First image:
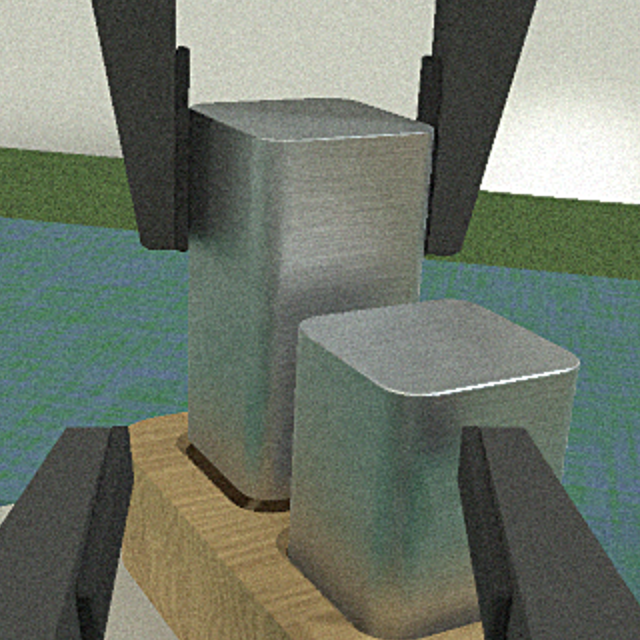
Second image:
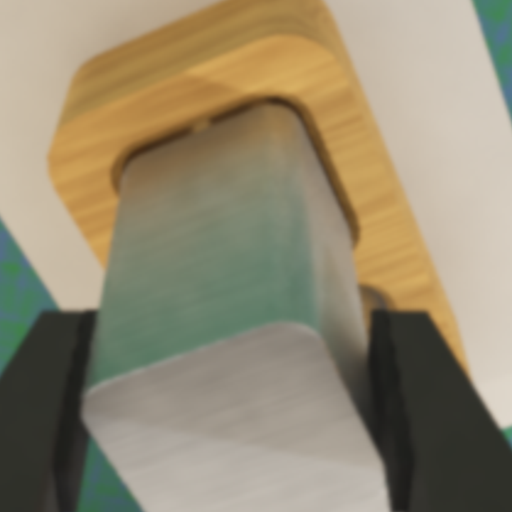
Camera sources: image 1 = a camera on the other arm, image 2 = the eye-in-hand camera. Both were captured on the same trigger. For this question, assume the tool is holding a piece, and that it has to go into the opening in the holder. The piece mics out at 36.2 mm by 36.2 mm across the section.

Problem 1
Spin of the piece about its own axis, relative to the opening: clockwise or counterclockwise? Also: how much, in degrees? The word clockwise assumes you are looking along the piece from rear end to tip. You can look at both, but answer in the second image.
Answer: 0 deg
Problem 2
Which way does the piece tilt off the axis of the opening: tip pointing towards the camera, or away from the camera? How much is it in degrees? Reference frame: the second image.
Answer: 0 deg
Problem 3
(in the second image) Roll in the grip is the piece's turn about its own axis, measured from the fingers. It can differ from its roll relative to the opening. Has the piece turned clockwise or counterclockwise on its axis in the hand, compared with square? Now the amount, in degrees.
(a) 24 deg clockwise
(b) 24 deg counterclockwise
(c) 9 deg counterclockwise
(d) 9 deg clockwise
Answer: b
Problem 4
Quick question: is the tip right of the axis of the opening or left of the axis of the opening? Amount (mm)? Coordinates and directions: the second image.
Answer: right, 0.1 mm
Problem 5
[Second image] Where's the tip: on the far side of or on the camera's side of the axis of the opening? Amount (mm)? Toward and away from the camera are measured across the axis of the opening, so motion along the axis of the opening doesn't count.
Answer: camera's side, 0.1 mm
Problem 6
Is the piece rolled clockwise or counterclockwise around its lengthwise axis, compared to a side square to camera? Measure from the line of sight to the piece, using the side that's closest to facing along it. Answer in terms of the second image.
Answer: counterclockwise
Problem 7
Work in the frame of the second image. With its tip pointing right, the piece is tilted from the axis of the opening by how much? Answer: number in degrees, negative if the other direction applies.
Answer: 0
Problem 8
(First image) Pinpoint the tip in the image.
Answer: [294, 451]
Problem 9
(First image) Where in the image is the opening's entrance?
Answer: [293, 456]
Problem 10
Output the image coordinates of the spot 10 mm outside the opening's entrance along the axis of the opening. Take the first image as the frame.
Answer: [295, 412]
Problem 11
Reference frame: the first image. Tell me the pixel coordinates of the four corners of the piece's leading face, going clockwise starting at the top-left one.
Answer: [178, 431], [327, 405], [415, 471], [254, 506]
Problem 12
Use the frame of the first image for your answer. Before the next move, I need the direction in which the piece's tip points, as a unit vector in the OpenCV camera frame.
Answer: [-0.05, 0.90, 0.42]
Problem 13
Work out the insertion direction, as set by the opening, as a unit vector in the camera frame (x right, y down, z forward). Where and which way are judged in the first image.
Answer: [-0.04, 0.90, 0.42]
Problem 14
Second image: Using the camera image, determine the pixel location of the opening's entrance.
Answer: [237, 206]
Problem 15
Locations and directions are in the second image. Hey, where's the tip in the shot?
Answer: [238, 209]
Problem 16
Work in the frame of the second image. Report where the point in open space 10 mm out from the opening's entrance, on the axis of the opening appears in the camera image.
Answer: [237, 233]
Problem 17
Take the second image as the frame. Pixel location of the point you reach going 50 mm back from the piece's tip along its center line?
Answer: [237, 369]
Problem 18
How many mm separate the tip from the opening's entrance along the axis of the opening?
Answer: 1.2 mm
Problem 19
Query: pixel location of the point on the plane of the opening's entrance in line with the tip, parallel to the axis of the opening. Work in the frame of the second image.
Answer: [238, 206]
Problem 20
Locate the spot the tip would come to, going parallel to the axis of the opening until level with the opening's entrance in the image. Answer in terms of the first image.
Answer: [293, 456]
